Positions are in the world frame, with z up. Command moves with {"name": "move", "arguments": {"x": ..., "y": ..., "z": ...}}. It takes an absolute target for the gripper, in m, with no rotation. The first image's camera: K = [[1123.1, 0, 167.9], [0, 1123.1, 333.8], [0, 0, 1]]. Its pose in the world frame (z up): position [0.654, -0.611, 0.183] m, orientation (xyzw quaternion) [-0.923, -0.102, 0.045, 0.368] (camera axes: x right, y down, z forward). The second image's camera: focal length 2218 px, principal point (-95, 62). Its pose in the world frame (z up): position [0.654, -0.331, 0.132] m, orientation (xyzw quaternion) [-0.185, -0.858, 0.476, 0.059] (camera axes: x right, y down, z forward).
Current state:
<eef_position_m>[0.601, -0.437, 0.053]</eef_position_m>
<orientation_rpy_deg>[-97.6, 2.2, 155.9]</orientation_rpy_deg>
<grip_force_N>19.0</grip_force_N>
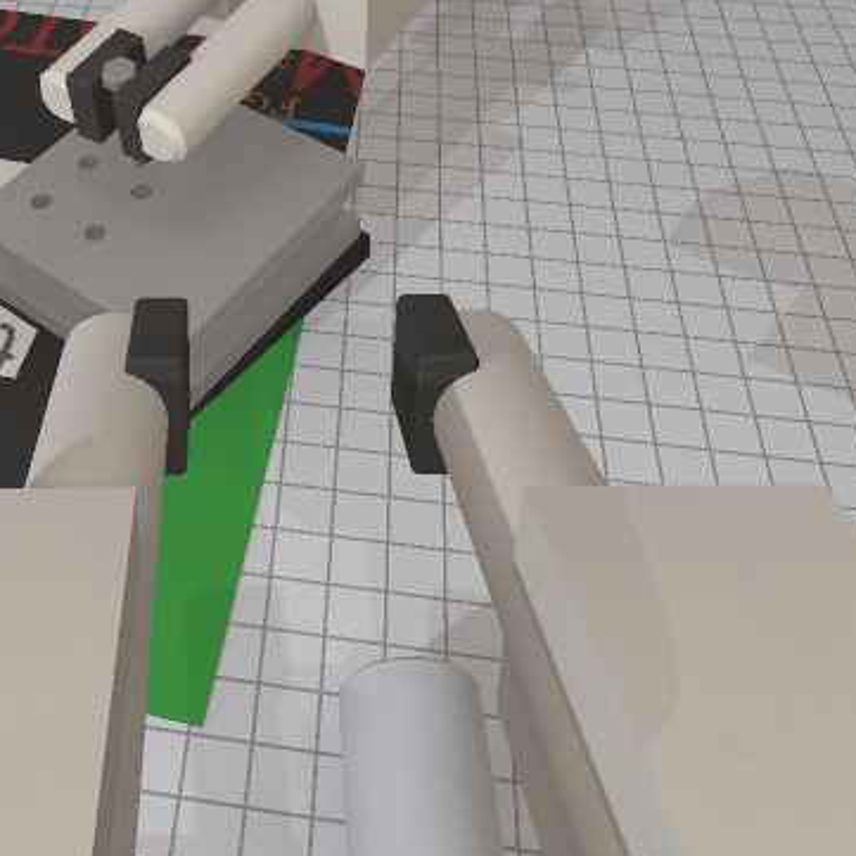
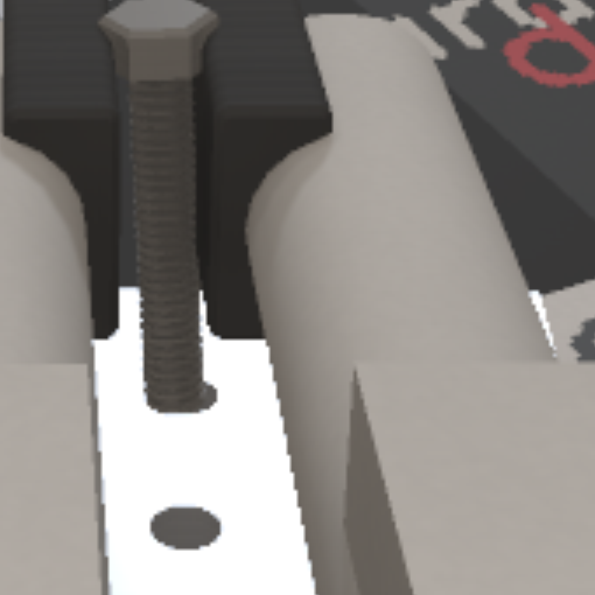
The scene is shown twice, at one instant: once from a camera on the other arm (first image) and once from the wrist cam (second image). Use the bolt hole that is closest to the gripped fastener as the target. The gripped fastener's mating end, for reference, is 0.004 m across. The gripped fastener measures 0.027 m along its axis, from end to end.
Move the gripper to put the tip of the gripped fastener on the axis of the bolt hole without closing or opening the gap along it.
{"name": "move", "arguments": {"x": 0.601, "y": -0.436, "z": 0.053}}
